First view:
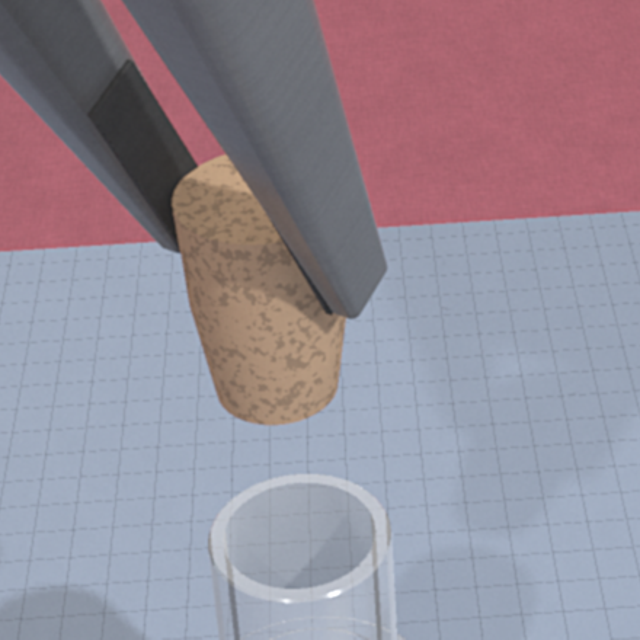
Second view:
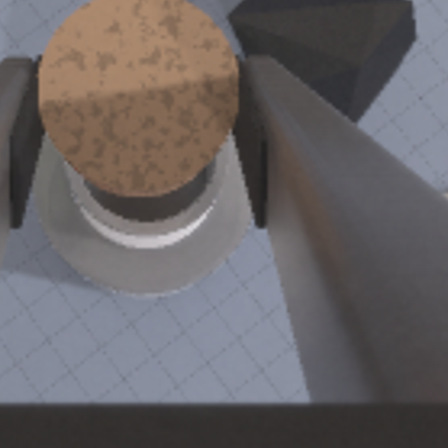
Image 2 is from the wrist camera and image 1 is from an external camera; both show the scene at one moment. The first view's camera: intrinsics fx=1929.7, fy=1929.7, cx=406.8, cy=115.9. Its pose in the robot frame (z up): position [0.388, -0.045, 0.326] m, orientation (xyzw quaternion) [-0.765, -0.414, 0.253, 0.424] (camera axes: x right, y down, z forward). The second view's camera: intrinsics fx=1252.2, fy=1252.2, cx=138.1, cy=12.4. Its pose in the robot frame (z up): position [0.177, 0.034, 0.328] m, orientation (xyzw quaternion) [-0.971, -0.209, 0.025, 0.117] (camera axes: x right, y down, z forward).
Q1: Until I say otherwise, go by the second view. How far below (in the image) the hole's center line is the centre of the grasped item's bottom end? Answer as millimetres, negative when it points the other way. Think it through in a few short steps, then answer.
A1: Lower end at (138, 128), hole at (146, 151)
Gap along the axis ≈ 31.9 mm
Pushed straight in, it lands at (138, 154)
Its miss has a component of 2.9 px down in the image
Scale that way ≈ 5.4 px/mm
Offset = 2.9 / 5.4 = 0.5 mm
Answer: 0.5
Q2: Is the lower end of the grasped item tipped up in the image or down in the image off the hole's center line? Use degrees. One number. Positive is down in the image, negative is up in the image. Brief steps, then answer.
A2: Lower end at (138, 128)
30 mm back along its center line: (138, 96)
If it were straight, that would be at (138, 96)
The difference has a component of 0.0 px down in the image
At about 7.22 px/mm, that's 0.0 / 7.22 = 0.0 mm
Its rear end leans asin(0.0 / 30) = 0° that way
Answer: 0
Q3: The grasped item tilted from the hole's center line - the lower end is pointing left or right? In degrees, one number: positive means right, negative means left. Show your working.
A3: Lower end at (138, 128)
30 mm back along its center line: (138, 96)
If it were straight, that would be at (138, 96)
The difference has a component of 0.0 px right
At about 7.32 px/mm, that's 0.0 / 7.32 = 0.0 mm
Its rear end leans asin(0.0 / 30) = 0° that way
Answer: 0
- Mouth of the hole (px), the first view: (299, 534)
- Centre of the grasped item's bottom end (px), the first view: (277, 385)
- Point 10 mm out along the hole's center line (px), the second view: (147, 143)
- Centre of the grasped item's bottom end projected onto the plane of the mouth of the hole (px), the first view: (290, 532)
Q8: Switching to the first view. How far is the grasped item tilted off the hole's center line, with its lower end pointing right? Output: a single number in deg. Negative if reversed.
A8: 0
